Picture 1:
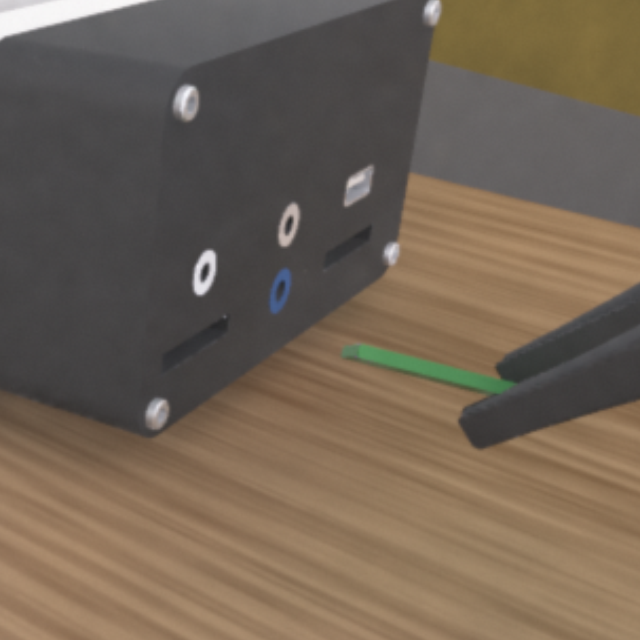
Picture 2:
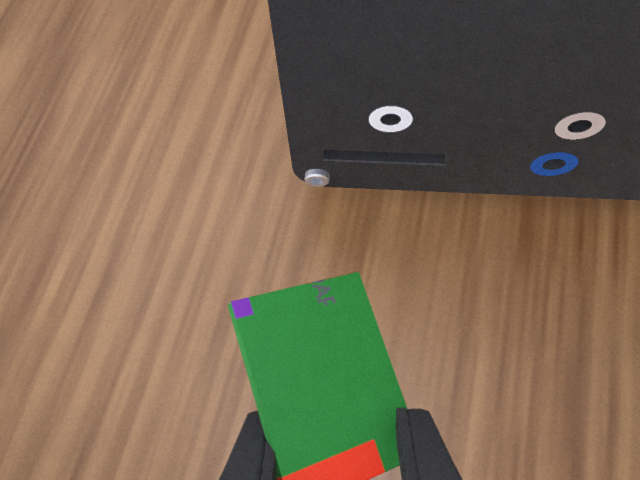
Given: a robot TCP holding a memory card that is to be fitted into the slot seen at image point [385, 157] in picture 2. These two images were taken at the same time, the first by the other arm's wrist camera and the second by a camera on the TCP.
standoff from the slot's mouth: 33.7 mm
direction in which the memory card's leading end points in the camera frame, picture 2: [-0.31, -0.92, 0.25]
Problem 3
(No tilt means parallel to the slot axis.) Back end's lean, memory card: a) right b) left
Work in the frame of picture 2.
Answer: a
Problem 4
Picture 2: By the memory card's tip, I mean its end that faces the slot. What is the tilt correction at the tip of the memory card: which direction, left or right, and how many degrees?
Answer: Right, 21.8°
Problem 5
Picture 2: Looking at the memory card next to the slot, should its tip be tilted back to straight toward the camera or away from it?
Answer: Its tip should be tilted back away from the camera.
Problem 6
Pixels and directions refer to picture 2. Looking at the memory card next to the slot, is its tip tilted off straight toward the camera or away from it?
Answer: Its tip is tilted off toward the camera.
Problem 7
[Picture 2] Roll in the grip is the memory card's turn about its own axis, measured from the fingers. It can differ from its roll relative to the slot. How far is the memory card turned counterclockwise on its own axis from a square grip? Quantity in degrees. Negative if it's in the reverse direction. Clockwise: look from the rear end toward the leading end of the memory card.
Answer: -26.4
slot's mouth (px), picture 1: [197, 343]
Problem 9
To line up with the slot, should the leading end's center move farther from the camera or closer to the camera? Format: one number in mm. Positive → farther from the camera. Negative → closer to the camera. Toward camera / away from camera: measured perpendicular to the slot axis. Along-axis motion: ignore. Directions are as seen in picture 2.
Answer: +12.7
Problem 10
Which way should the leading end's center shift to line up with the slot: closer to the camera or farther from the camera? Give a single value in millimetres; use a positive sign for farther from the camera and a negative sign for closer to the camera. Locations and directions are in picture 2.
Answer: +12.7
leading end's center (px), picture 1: [349, 351]
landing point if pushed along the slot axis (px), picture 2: [310, 119]
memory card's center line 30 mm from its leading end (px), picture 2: [355, 469]
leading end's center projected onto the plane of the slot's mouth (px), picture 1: [162, 301]
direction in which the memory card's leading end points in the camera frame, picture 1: [-0.95, -0.27, 0.14]
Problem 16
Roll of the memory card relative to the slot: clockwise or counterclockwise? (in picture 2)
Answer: clockwise
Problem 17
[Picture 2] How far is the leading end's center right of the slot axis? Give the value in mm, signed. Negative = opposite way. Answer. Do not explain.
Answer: -15.3
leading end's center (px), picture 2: [296, 286]
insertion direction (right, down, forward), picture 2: [0.06, -0.91, 0.40]
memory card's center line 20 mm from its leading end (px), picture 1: [477, 383]
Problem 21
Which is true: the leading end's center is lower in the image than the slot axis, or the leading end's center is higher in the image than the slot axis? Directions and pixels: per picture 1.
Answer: higher
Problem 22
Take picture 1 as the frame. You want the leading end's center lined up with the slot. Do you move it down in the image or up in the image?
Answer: down
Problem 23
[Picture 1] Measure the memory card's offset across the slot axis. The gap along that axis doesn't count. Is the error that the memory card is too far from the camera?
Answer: No
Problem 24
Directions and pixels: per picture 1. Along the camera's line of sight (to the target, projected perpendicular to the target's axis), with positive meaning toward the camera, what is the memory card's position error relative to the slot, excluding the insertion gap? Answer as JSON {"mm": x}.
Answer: {"mm": 19.1}
